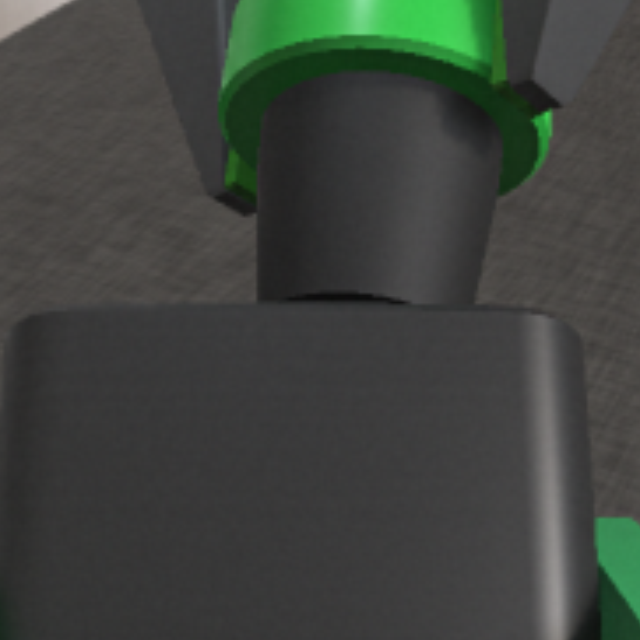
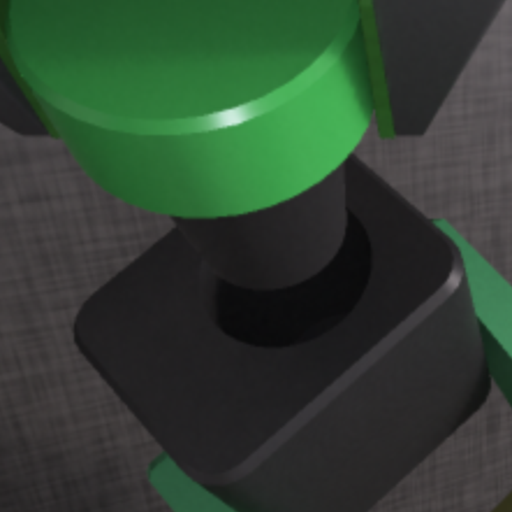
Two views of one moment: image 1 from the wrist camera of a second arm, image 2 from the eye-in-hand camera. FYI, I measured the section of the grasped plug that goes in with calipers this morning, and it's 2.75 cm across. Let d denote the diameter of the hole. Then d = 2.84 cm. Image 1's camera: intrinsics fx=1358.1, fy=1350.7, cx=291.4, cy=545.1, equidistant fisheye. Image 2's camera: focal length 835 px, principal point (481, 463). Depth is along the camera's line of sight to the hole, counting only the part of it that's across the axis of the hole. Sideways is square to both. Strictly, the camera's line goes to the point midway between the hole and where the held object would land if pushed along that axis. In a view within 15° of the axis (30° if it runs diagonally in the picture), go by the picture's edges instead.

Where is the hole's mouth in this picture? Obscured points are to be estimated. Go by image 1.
(344, 395)
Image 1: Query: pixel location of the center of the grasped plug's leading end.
(360, 337)
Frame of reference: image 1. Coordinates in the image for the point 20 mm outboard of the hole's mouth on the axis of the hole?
(343, 231)
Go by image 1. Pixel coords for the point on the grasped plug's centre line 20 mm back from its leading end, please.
(377, 179)
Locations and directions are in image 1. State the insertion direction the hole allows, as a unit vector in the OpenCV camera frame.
[-0.01, 0.96, -0.30]
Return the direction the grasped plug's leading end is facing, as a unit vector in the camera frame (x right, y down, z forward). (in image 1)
[-0.12, 0.96, -0.25]
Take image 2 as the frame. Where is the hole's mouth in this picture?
(284, 267)
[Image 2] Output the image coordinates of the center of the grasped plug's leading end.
(271, 226)
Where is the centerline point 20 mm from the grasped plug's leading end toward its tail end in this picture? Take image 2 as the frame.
(235, 127)
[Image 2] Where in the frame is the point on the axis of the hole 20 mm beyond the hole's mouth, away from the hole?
(236, 186)
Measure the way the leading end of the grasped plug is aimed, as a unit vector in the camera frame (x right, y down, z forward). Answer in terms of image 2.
[0.00, 0.37, 0.93]
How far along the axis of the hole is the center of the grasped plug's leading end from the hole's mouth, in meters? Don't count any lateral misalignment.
0.008 m
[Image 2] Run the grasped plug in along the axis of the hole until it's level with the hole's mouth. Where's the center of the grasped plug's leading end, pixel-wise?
(287, 254)
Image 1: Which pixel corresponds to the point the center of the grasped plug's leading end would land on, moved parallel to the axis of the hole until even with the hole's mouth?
(361, 401)
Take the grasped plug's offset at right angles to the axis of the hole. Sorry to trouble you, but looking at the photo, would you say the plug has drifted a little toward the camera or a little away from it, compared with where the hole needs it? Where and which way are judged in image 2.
away
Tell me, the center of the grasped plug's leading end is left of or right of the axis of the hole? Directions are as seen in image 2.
right
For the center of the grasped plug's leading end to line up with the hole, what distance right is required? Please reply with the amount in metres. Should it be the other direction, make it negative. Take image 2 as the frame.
-0.001
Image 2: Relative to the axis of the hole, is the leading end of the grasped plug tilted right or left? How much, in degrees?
left, 7°
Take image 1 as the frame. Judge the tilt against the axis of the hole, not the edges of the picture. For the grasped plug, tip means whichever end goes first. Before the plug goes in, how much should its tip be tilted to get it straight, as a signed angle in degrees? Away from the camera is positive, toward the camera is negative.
-2°
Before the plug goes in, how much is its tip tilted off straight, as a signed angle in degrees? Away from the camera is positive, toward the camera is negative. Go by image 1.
+2°
